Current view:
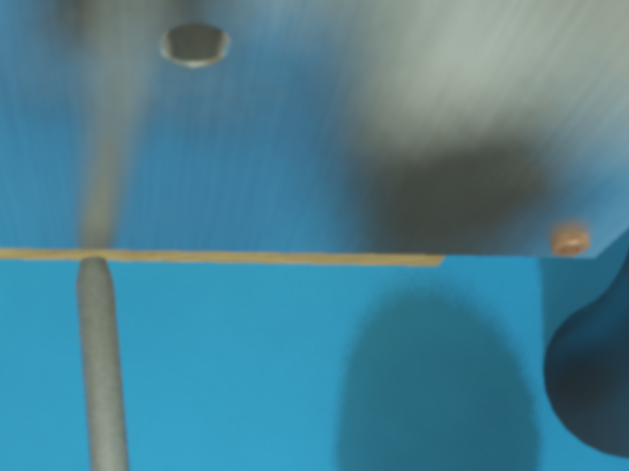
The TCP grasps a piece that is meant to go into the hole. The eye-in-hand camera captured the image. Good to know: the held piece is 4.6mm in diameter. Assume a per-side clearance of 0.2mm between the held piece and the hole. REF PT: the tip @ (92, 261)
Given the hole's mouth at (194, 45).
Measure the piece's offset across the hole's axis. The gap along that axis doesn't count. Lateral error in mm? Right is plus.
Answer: -9.0 mm
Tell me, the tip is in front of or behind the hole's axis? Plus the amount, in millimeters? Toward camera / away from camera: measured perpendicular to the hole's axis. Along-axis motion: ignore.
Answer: Behind, 42.5 mm
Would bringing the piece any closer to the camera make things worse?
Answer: No
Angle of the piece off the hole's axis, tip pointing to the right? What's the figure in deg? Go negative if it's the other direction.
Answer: -6
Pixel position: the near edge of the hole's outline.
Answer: (197, 25)
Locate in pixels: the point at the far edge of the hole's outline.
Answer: (192, 64)
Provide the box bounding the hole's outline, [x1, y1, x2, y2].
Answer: [162, 25, 227, 64]
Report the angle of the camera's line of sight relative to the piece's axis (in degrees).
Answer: 67°
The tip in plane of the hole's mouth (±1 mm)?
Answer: Yes
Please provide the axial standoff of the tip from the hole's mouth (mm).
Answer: 0.3 mm
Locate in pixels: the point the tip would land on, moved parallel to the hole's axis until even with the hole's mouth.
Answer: (93, 258)
